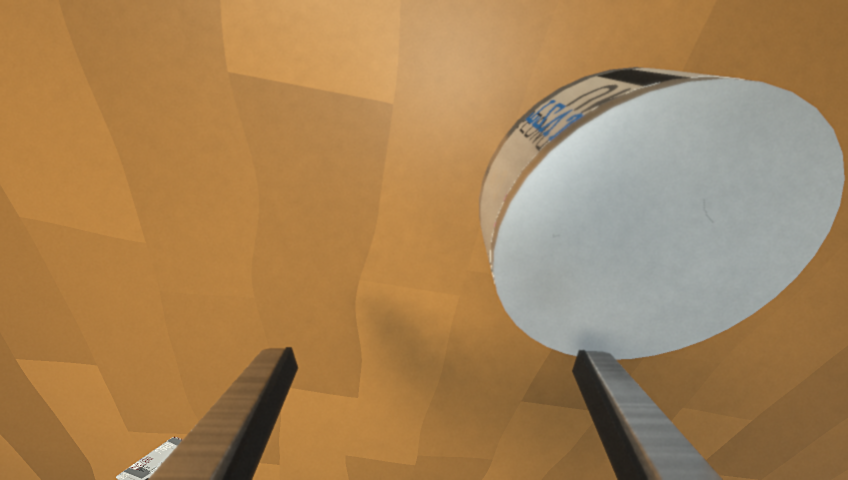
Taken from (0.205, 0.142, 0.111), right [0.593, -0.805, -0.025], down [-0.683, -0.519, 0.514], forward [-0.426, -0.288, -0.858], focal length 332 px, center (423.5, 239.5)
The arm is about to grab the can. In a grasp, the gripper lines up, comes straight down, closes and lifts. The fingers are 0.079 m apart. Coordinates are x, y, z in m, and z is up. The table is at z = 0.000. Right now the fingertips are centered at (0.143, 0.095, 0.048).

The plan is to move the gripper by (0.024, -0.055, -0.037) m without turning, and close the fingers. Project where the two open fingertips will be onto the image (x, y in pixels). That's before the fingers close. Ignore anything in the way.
(481, 306) and (684, 307)

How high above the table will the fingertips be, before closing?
0.011 m

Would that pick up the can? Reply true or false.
false

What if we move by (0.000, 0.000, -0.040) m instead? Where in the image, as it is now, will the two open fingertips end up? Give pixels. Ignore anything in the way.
(332, 273) and (536, 274)

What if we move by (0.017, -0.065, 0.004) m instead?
(507, 427) and (769, 431)
